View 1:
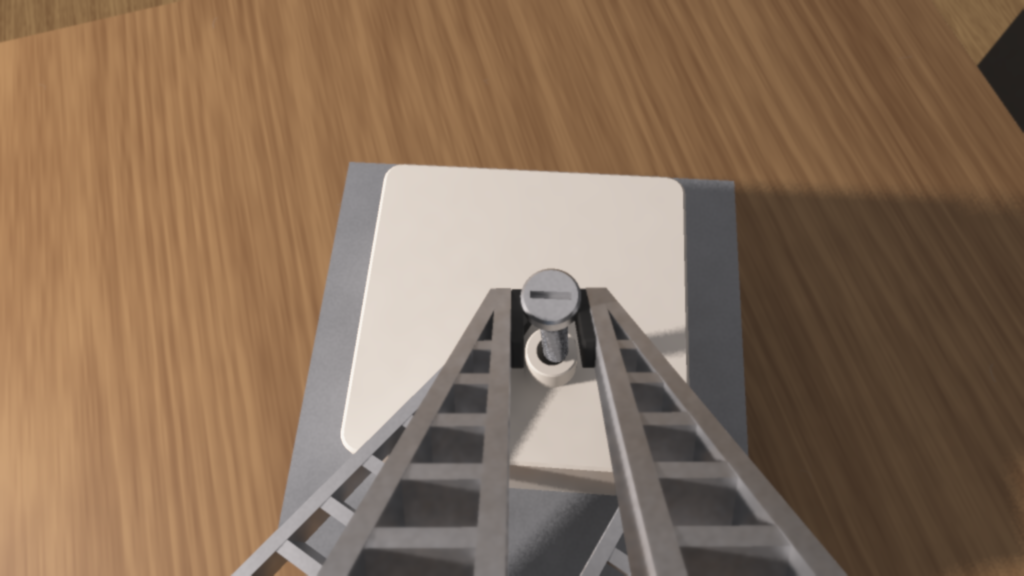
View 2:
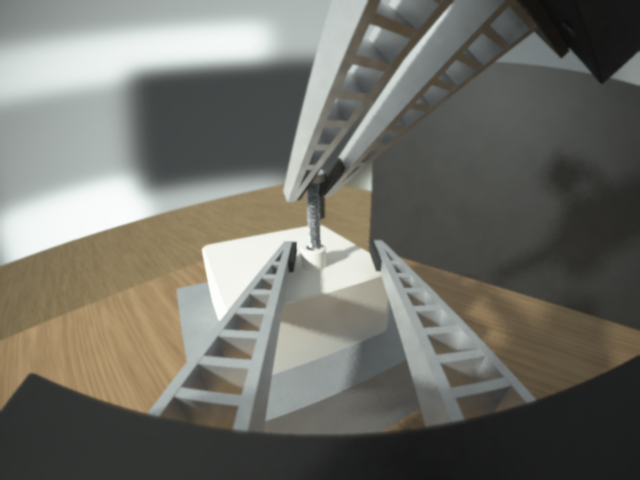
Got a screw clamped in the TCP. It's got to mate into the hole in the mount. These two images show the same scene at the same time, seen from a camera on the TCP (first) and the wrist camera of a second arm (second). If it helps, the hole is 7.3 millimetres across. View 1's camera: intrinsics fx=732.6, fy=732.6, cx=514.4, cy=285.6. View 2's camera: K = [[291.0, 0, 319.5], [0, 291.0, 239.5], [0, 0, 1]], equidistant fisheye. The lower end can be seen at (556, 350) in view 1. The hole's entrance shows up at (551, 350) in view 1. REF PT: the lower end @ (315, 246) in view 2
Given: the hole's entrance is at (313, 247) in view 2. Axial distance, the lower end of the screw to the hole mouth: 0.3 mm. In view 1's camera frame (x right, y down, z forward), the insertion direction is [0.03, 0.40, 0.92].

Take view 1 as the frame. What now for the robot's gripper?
Swing the screw's rear end 3° right and 3° to the far side, pivoting on its lower end. Shift the screw 1.0 mm left. Then push it straight in.
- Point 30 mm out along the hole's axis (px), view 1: (554, 301)
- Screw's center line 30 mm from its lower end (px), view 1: (551, 307)
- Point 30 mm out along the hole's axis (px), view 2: (312, 186)
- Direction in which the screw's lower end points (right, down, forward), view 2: [0.03, 0.91, 0.42]
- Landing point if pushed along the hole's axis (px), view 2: (315, 247)
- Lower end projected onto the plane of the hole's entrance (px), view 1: (556, 351)
